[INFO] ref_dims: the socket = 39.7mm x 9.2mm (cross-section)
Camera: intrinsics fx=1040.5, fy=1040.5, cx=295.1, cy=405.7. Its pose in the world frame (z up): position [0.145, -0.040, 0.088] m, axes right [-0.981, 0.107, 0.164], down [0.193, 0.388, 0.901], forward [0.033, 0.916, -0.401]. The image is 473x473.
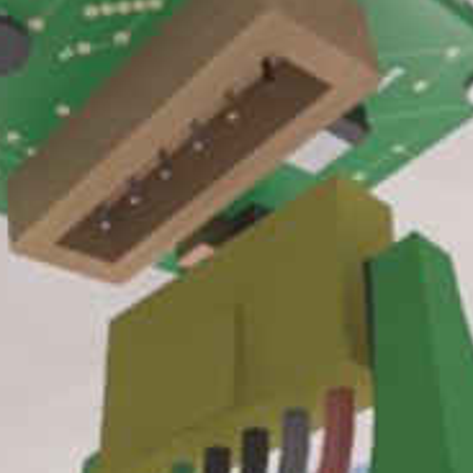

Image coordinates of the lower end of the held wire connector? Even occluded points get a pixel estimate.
(238, 265)

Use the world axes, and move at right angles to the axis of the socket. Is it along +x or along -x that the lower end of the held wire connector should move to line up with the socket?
+x

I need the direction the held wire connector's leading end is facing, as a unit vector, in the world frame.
[-0.14, 0.06, -0.99]

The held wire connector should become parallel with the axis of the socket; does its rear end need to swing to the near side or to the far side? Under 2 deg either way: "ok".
far side

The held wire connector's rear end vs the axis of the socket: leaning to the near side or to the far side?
near side

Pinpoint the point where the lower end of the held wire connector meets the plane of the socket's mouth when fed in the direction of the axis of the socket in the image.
(226, 189)

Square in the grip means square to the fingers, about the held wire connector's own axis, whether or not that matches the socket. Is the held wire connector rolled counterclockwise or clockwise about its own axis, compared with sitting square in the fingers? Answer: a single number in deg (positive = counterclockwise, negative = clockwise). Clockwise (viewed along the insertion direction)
0

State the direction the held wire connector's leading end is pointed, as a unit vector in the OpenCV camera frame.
[-0.02, -0.89, 0.45]

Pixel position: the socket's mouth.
(182, 171)

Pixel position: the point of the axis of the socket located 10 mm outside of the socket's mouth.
(193, 244)

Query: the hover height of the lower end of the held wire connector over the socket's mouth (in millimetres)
11

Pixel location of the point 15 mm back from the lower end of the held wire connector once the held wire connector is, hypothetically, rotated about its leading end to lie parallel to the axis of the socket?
(258, 382)

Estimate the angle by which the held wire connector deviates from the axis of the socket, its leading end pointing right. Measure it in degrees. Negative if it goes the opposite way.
8

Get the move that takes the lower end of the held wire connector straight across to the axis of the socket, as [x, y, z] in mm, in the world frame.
[4.2, -5.1, 0.0]

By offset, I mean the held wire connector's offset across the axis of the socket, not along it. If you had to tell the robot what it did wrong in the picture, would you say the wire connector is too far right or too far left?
I'd say it's too far right.

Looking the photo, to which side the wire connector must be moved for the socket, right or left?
Left

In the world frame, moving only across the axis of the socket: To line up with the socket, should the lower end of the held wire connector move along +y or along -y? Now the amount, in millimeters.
5 mm -y

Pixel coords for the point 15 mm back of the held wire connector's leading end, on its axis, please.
(237, 381)

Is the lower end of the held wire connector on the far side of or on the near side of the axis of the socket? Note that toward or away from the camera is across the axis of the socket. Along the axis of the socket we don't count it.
far side

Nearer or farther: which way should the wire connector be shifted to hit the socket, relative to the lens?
Nearer
